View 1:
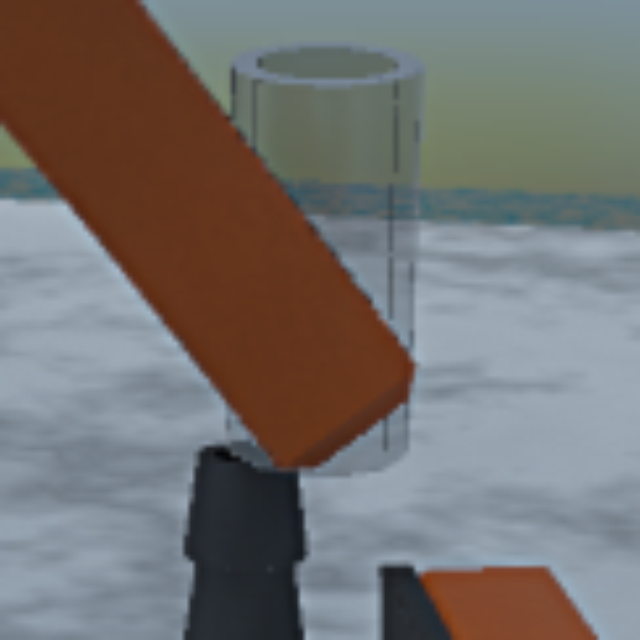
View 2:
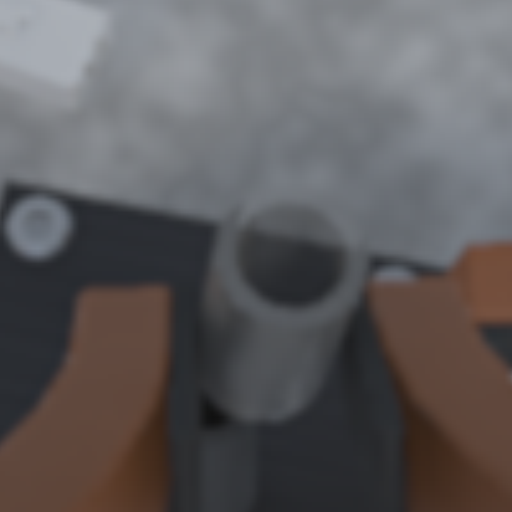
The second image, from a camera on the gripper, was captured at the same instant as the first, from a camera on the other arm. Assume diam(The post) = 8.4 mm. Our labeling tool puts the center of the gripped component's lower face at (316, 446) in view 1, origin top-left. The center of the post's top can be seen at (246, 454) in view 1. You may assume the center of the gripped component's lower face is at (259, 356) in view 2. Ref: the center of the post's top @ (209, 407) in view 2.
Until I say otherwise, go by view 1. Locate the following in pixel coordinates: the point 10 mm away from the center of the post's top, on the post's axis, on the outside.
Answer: (248, 307)
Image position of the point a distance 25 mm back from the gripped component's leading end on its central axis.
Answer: (326, 68)
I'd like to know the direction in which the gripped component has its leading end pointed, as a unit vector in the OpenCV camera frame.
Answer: [0.02, 0.95, 0.32]
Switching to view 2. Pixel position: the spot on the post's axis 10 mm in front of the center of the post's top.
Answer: (208, 373)
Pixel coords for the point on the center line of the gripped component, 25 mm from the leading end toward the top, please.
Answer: (291, 256)
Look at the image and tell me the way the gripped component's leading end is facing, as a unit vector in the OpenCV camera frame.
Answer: [-0.05, 0.42, 0.91]
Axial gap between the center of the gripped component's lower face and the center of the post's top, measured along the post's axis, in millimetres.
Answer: 1.8 mm
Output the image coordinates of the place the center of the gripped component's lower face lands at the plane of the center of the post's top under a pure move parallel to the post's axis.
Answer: (258, 363)
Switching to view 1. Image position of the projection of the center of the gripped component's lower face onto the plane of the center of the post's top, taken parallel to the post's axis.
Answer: (316, 472)
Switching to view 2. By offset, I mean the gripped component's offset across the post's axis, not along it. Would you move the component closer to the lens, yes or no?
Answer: Yes
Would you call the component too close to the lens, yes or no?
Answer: No
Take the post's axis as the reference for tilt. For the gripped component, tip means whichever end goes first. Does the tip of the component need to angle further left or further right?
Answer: Further right
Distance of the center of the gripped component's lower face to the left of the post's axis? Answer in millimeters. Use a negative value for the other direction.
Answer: -4.4
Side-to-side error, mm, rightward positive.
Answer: 4.4 mm
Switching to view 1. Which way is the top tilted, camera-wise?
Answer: Toward the camera.
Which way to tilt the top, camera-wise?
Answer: Away from the camera.
